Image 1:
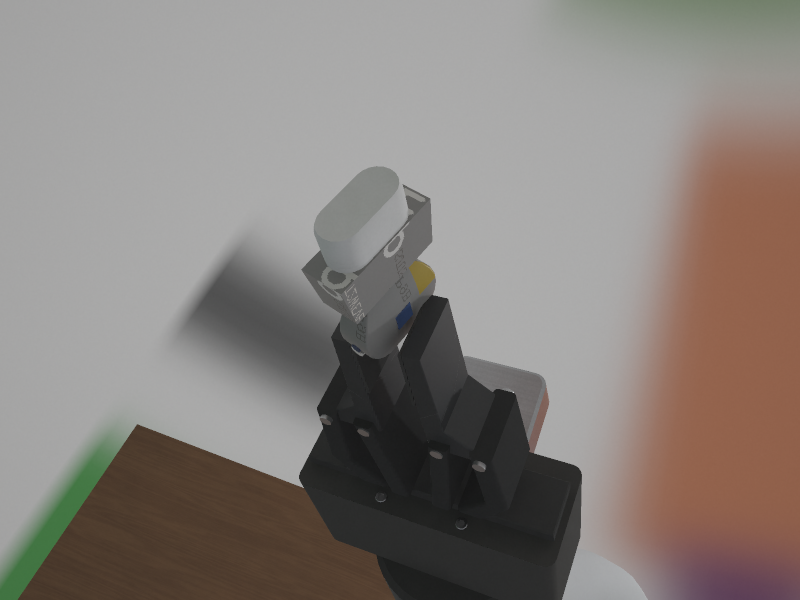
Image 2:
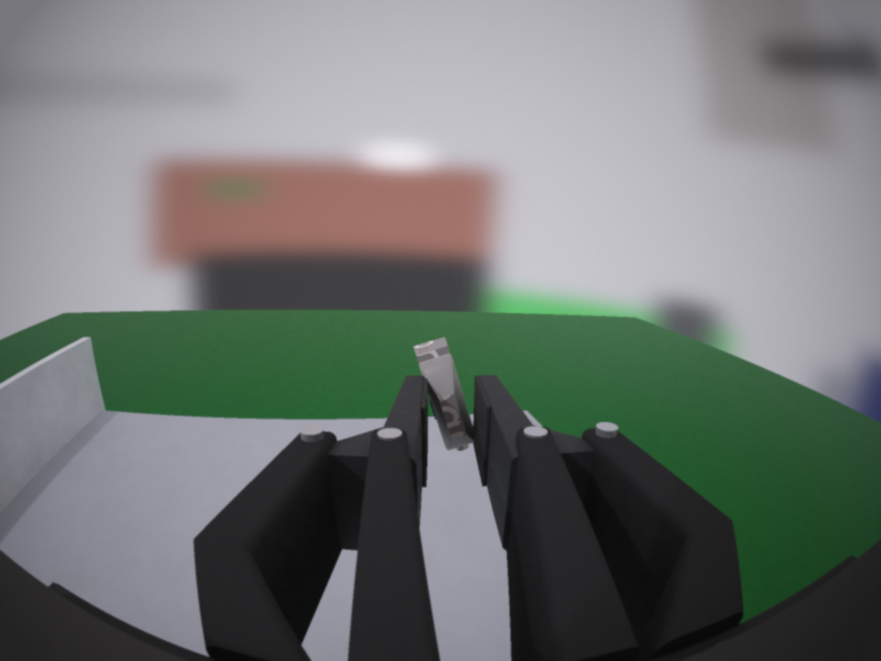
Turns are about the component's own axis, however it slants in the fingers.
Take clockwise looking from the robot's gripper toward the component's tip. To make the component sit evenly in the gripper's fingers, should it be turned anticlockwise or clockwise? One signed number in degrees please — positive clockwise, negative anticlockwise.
+17.1
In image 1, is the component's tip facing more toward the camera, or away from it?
toward
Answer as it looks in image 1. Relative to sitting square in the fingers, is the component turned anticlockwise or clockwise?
clockwise
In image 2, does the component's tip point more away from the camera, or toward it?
away
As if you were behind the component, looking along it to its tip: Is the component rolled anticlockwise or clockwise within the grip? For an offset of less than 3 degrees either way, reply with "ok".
anticlockwise
